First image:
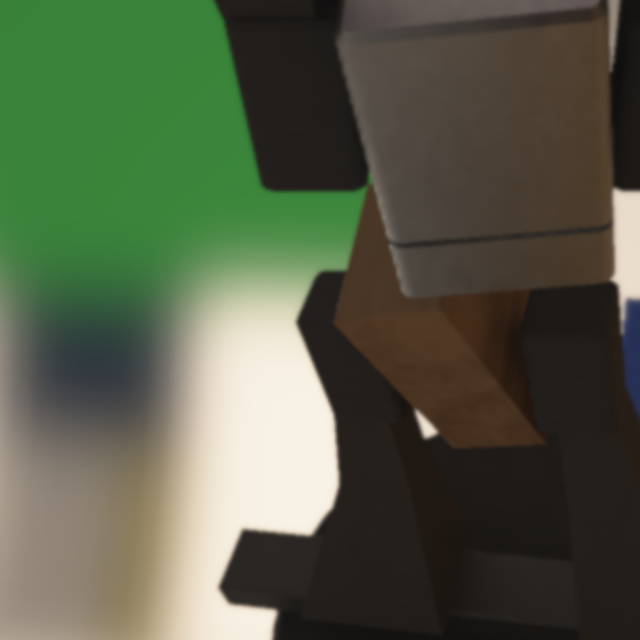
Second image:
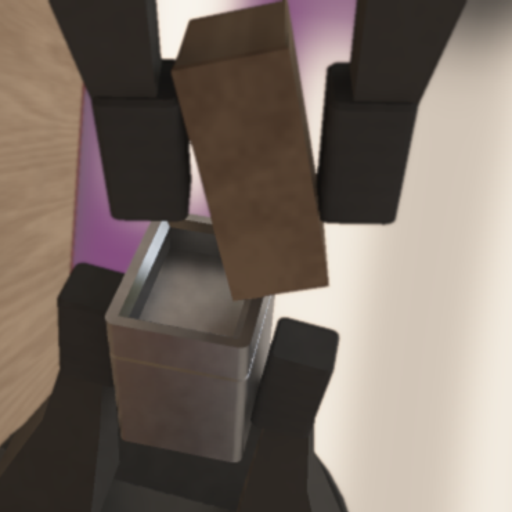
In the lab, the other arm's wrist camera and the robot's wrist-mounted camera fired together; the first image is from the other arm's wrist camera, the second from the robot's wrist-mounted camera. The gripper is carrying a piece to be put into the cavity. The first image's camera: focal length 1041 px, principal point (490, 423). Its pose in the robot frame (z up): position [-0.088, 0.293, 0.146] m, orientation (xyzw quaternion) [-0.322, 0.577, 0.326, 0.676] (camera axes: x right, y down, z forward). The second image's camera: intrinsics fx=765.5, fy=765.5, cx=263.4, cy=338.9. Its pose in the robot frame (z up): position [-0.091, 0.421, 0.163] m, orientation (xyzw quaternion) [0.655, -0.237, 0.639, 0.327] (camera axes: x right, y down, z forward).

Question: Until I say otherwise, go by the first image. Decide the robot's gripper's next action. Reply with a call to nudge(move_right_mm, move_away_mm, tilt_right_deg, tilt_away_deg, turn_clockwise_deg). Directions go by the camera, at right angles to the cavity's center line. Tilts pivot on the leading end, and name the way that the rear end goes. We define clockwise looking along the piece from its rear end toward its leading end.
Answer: nudge(10.0, -1.7, -17, -4, 11)
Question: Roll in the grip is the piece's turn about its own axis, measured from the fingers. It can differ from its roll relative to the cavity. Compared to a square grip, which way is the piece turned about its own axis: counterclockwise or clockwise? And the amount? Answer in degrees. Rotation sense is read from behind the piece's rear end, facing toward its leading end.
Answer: clockwise, 1°
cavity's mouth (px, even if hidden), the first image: (506, 195)
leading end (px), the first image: (401, 242)
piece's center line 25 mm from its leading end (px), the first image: (503, 375)
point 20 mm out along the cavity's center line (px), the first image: (526, 344)
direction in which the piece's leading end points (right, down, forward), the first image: [-0.38, -0.45, -0.81]
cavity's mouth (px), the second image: (199, 272)
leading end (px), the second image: (281, 257)
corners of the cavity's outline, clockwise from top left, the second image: (169, 221), (262, 237), (233, 331), (127, 311)
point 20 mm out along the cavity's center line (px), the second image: (199, 133)
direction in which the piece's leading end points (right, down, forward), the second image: [0.19, 0.78, 0.60]
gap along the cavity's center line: 5 mm
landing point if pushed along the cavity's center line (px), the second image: (278, 285)
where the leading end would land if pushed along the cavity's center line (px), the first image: (391, 204)
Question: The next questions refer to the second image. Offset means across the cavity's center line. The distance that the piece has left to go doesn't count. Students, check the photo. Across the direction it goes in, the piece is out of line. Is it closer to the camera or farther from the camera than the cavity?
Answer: Closer
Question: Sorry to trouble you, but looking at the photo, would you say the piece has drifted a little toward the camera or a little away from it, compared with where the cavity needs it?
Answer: toward
